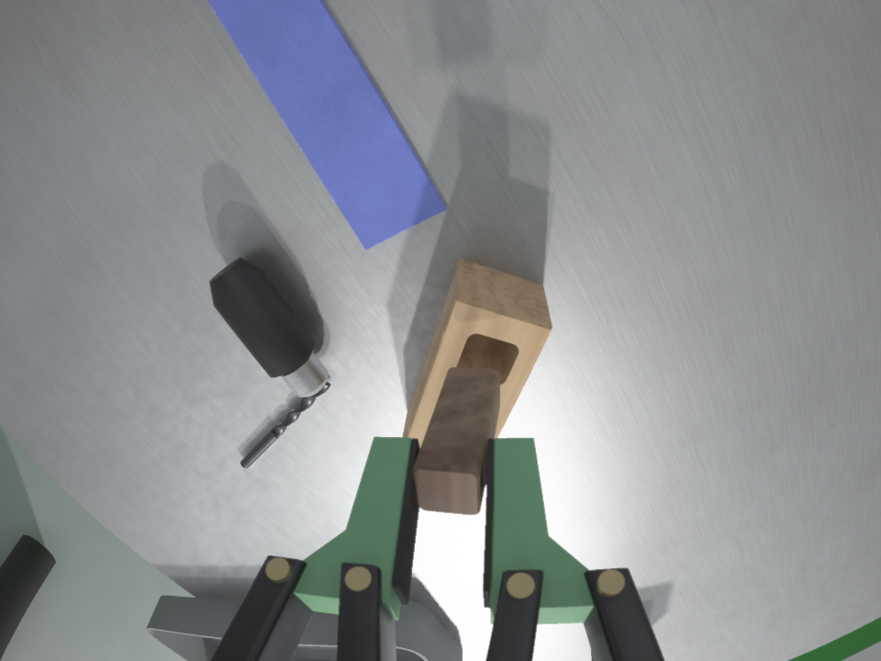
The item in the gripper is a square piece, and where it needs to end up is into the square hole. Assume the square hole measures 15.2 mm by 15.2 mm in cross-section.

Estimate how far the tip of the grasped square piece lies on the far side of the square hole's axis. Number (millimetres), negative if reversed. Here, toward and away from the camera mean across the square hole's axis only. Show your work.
Tip at (474, 388), square hole at (487, 360)
Gap along the axis ≈ 14.9 mm
Pushed straight in, it lands at (475, 355)
Its miss has a component of 4.4 px towards the camera
Scale that way ≈ 2.92 px/mm
Offset = 4.4 / 2.92 = 1.5 mm
Final answer: -1.5
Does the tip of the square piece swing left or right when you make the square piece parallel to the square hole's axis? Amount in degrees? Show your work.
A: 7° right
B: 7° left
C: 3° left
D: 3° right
Tip at (474, 388)
30 mm back along its center line: (453, 469)
If it were straight, that would be at (470, 476)
The difference has a component of 17.2 px left
At about 4.76 px/mm, that's 17.2 / 4.76 = 3.6 mm
Its tail end leans asin(3.6 / 30) = 7° that way, so its tip points right
Final answer: B
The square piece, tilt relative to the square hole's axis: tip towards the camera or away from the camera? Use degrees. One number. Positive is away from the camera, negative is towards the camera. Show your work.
Tip at (474, 388)
30 mm back along its center line: (453, 469)
If it were straight, that would be at (470, 476)
The difference has a component of 5.2 px towards the camera
At about 3.15 px/mm, that's 5.2 / 3.15 = 1.7 mm
Its tail end leans asin(1.7 / 30) = 3° that way, so its tip points away from the camera
Final answer: 3
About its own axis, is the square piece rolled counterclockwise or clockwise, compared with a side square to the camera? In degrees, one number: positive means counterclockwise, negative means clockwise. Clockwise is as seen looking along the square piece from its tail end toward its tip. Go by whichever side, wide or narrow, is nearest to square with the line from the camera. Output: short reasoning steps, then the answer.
Across its tip, its midline runs from (451, 387) to (498, 389)
Square to the camera, that would run from (451, 382) to (497, 394)
So it's rolled about 14° counterclockwise
Final answer: 14
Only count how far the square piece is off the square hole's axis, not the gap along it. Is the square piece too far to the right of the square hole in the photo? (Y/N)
N
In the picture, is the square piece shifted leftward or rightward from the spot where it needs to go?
It's shifted leftward.
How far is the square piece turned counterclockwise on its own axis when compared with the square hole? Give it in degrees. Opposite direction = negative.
21
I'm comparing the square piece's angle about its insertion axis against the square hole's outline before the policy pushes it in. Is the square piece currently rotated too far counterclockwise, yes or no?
Yes.
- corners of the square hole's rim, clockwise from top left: (470, 331), (522, 346), (503, 387), (453, 373)
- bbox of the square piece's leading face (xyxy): [449, 367, 498, 409]
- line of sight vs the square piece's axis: 36°
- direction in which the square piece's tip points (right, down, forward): [0.20, -0.47, 0.86]
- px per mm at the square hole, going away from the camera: 2.9
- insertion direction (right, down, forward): [0.08, -0.53, 0.85]
